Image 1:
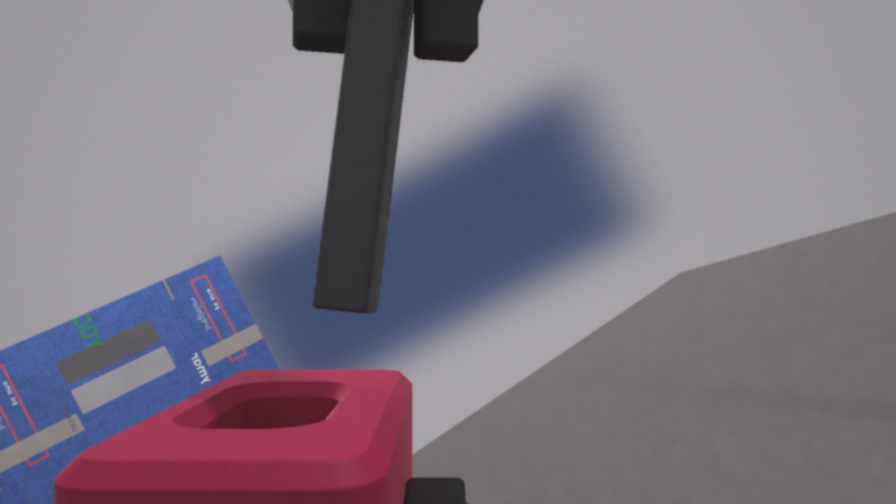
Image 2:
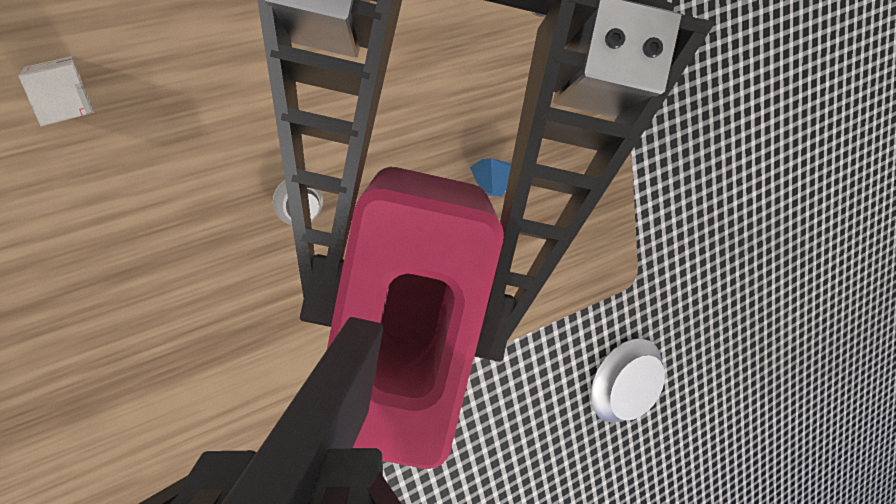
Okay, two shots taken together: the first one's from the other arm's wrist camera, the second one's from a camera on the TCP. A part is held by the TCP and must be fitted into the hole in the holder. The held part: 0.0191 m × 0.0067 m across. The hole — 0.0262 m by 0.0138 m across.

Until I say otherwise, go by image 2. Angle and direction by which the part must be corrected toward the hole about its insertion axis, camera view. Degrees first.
1.8° clockwise

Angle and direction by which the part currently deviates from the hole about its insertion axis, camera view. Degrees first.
1.8° counterclockwise

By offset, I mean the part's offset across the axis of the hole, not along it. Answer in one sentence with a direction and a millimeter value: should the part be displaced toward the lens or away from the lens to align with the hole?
It should be displaced 2.5 mm toward the lens.

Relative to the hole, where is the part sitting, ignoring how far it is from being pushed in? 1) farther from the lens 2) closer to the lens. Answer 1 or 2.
1
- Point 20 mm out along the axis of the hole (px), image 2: [407, 382]

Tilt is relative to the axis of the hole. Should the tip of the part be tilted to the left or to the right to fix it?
The tip should be tilted to the left.

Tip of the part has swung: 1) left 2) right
2
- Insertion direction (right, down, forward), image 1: [0.00, 1.00, -0.03]
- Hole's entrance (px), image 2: [411, 340]
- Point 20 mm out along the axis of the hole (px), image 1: [274, 242]

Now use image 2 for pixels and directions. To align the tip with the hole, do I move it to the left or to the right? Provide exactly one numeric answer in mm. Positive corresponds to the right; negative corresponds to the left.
9.0

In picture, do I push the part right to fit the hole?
Yes

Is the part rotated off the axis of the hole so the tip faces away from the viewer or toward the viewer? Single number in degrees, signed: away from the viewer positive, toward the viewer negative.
-3.3

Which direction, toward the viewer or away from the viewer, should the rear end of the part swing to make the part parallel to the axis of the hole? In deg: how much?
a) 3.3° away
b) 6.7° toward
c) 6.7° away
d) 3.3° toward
d
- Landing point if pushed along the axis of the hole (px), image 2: [364, 344]
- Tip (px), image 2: [358, 366]
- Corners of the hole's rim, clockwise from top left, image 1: [177, 424], [248, 383], [343, 383], [306, 424]
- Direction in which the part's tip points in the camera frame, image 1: [-0.11, 0.99, -0.09]
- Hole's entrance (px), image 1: [273, 400]
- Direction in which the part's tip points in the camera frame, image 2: [0.11, -0.26, 0.96]
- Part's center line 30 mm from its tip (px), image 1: [375, 88]
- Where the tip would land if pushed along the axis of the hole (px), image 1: [347, 396]
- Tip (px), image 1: [347, 310]
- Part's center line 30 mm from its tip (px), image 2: [310, 455]

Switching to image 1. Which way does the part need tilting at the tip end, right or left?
Right

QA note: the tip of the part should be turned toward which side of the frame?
Right
